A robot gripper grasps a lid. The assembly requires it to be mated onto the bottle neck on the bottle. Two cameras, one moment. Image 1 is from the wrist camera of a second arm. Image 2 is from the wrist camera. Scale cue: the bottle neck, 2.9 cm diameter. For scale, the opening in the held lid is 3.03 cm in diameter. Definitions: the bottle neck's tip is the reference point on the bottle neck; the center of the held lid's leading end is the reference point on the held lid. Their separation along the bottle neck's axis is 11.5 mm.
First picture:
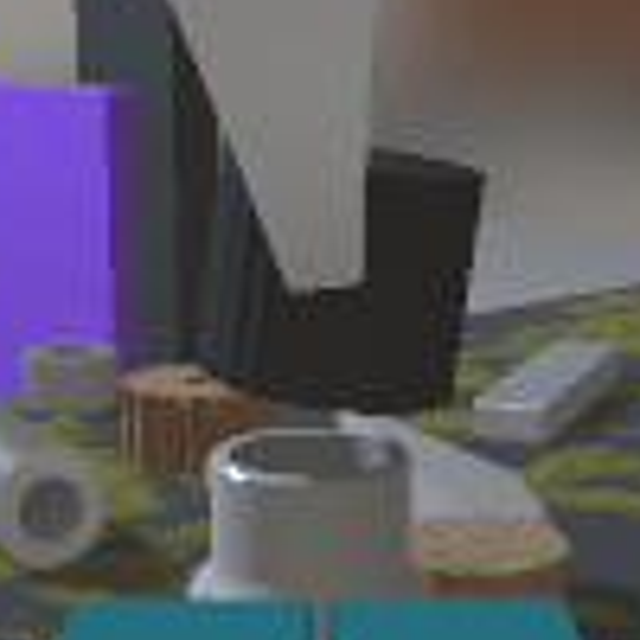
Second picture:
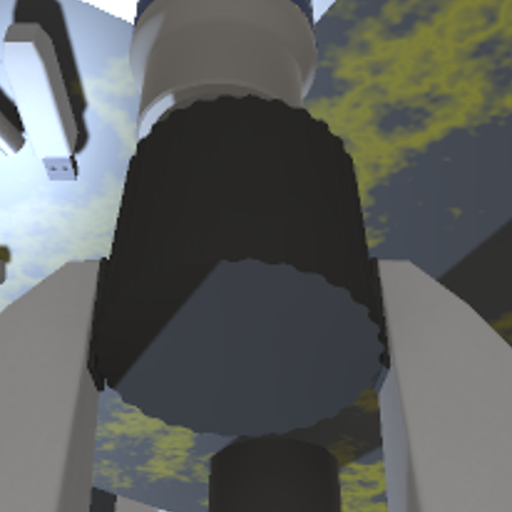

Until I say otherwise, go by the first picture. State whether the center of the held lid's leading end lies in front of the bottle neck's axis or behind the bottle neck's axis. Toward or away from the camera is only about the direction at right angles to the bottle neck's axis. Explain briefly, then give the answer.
The first picture: leading end at [323, 380], bottle neck at [310, 452]
The second picture: leading end at [241, 187], bottle neck at [220, 143]
Let g be the gap along the axis, d the offset away from the first picture's camera, and s the offset to the right in the first picture
s ≈ 2.0 mm
In the first picture it looks 10.1 mm out along the axis: 0.96 g + 0.27 d = 10.1
In the second picture it looks 3.5 mm across the axis (right is positive): -1.0 d - 0.09 s = 3.5
Solving: g = 11.6 mm, d = -3.7 mm
Final answer: In front

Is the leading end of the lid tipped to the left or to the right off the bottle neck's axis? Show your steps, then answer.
Leading end at [323, 380]
10 mm back along its center line: [333, 310]
If it were straight, that would be at [323, 310]
The difference has a component of 10.1 px to the right
At about 7.21 px/mm, that's 10.1 / 7.21 = 1.4 mm
Its tail end leans asin(1.4 / 10) = 8° that way, so its leading end points to the left
Final answer: Left
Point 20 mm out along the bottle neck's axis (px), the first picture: [309, 315]
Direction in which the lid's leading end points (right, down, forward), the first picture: [-0.13, 0.97, 0.18]
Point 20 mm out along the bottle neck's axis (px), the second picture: [217, 239]
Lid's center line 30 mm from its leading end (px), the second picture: [237, 346]
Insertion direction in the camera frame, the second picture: [0.01, -0.70, 0.71]
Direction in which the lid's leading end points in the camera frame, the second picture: [0.02, -0.60, 0.80]
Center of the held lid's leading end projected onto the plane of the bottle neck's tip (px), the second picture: [241, 135]
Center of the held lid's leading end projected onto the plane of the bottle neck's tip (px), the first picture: [324, 459]
